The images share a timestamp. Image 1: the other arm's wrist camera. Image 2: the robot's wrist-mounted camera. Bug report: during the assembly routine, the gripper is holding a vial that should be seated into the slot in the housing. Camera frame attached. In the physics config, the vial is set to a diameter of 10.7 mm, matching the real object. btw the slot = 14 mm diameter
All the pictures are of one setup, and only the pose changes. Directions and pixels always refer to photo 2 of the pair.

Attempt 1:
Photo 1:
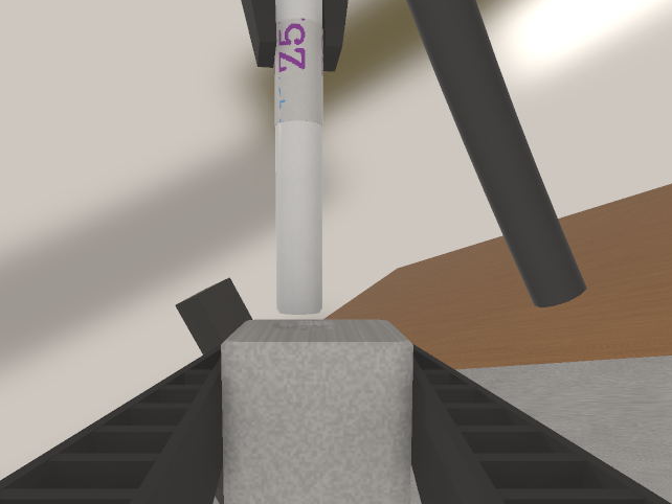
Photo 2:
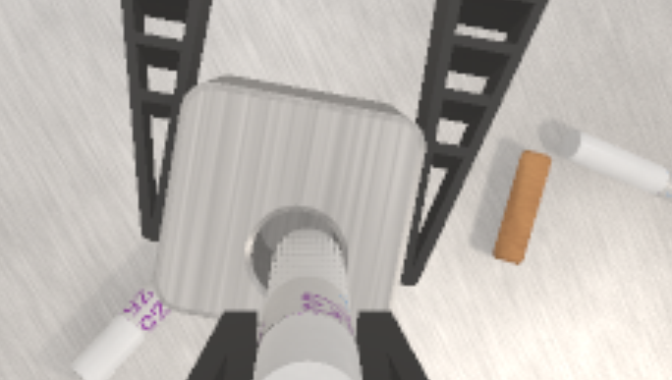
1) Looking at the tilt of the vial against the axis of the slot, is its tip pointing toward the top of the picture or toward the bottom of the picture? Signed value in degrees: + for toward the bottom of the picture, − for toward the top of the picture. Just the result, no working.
0
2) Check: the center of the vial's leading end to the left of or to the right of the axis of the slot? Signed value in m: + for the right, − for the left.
0.0017
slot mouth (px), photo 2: (296, 256)
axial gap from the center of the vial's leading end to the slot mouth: 0.0031 m

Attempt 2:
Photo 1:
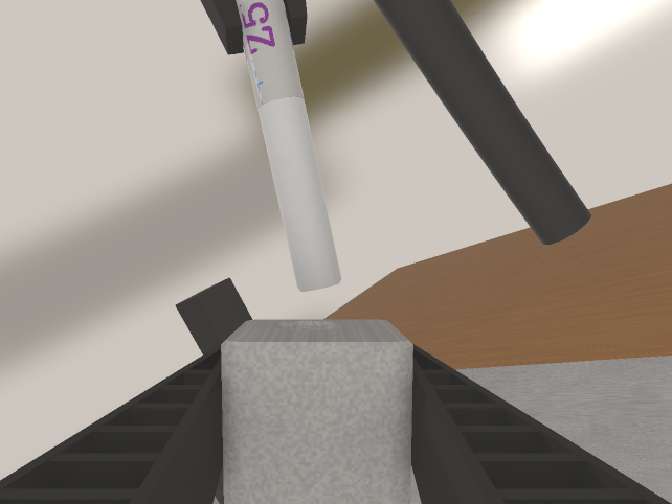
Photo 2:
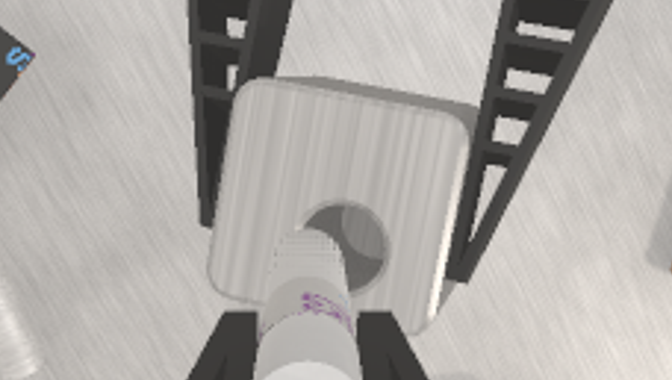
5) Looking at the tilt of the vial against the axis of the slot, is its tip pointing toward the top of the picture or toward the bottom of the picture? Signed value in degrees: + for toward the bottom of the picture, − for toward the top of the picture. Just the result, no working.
-1
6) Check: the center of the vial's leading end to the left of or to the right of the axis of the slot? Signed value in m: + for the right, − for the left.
-0.0033
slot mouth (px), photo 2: (340, 249)
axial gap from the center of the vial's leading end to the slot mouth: 0.0089 m
